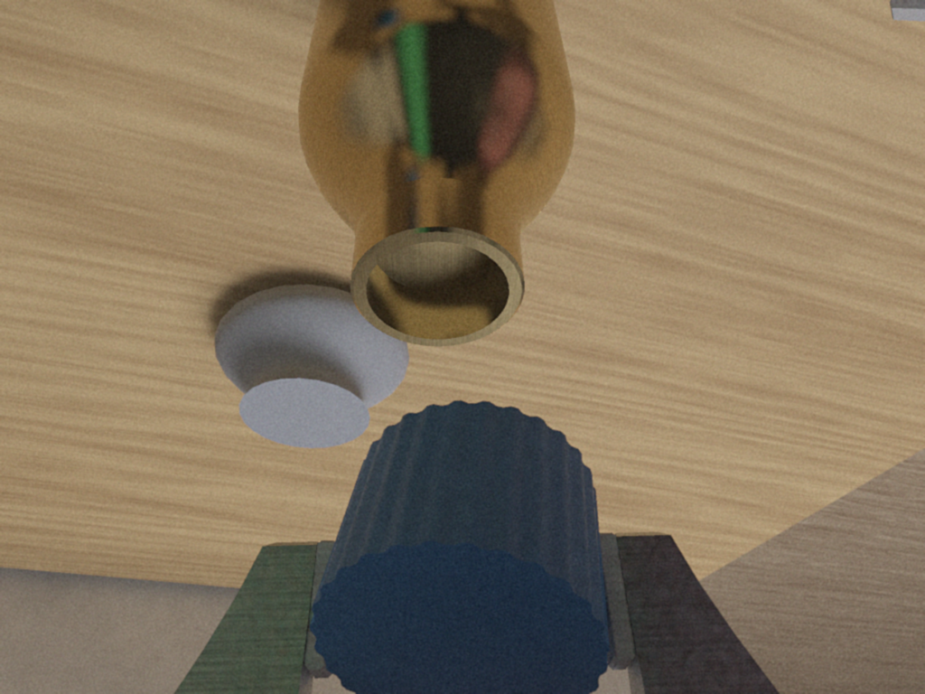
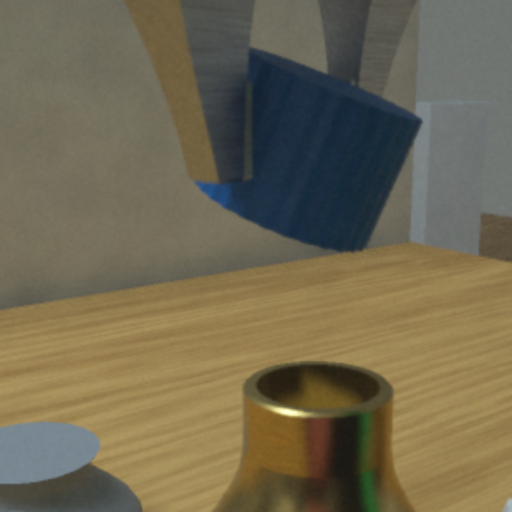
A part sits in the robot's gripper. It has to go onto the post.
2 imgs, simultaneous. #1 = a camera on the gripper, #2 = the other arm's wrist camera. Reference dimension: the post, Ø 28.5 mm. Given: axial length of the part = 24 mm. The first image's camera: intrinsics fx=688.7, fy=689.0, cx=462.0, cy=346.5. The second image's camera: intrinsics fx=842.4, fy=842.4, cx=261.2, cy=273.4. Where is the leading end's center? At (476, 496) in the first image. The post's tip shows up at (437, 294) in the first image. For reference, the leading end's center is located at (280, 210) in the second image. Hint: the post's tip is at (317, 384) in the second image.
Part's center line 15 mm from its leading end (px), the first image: (465, 583)
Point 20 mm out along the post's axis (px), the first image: (438, 396)
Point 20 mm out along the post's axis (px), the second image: (319, 282)
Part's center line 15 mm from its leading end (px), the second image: (313, 131)
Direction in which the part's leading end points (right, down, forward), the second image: [-0.37, 0.88, 0.30]
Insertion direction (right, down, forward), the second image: [0.00, 0.97, 0.23]
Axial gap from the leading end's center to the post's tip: 33 mm
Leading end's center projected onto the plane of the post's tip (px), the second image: (279, 387)
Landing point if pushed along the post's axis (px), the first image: (469, 315)
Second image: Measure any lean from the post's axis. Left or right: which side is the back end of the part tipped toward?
Right
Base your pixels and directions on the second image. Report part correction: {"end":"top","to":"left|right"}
{"end":"top","to":"left"}
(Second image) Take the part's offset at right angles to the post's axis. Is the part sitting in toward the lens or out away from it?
in
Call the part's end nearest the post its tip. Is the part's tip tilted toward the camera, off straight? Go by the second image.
No.
